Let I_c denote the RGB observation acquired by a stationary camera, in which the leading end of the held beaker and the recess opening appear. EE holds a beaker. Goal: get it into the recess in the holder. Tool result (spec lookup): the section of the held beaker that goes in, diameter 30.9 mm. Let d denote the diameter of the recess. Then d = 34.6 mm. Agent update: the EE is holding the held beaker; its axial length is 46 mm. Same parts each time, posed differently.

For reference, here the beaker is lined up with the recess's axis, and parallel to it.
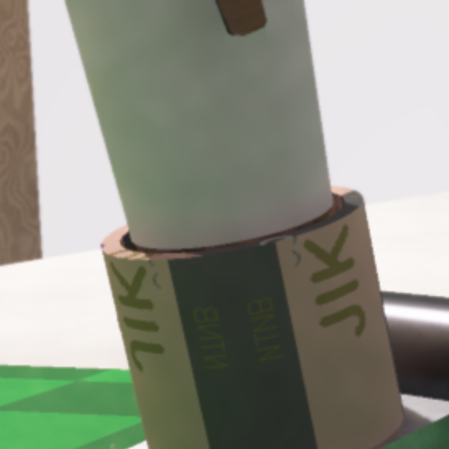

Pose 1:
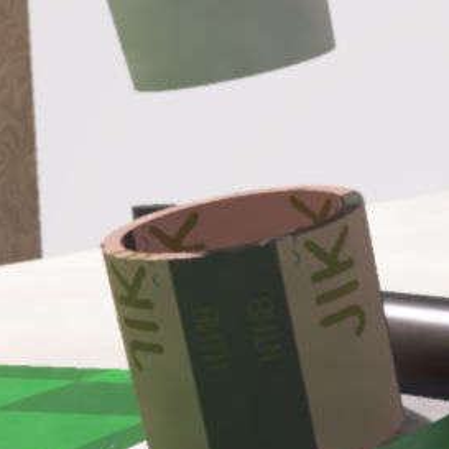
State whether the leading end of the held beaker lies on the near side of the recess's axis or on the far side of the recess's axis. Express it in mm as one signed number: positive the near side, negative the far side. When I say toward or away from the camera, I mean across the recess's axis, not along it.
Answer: -3.8

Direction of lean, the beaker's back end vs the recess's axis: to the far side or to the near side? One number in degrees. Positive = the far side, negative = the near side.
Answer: 2
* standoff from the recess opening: 22.3 mm

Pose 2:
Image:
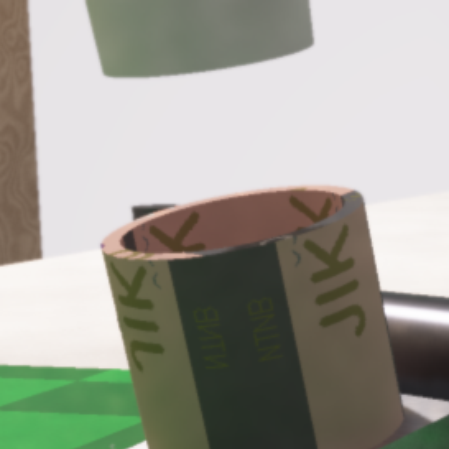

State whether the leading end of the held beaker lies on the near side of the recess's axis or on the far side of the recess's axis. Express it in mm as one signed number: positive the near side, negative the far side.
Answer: 4.3

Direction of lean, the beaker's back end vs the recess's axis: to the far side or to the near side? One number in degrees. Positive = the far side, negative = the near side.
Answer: 1
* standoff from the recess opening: 25.4 mm

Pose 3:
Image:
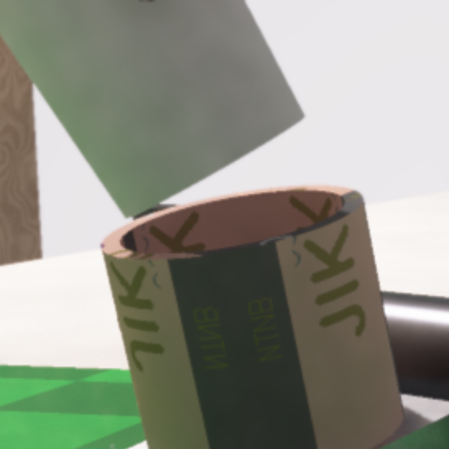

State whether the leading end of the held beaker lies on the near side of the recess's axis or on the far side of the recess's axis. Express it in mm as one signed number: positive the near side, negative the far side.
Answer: 2.0

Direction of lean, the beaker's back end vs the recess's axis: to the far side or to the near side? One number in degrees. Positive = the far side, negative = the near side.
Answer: 8
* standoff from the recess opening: 8.9 mm

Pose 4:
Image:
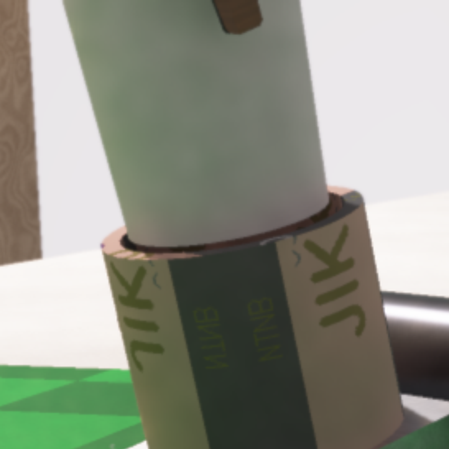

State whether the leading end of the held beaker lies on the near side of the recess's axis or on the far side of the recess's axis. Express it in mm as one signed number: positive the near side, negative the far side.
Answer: -2.0

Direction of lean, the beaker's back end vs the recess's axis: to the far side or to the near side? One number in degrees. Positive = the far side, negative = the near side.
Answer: 0
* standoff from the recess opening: 0.2 mm
